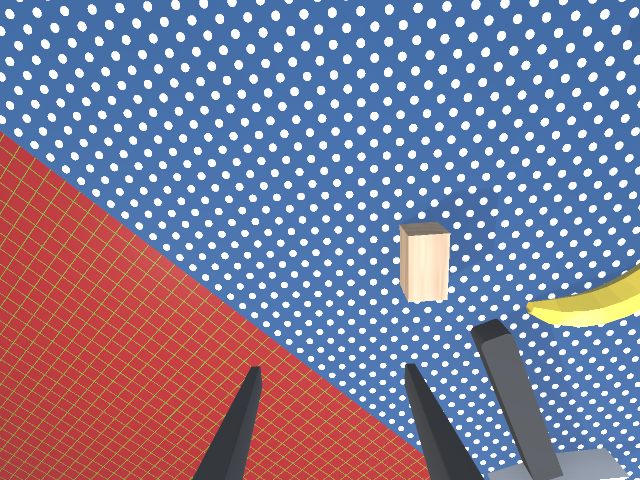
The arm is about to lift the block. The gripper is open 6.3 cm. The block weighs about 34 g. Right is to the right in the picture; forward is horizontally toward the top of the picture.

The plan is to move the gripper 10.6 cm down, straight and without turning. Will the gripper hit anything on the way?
No.
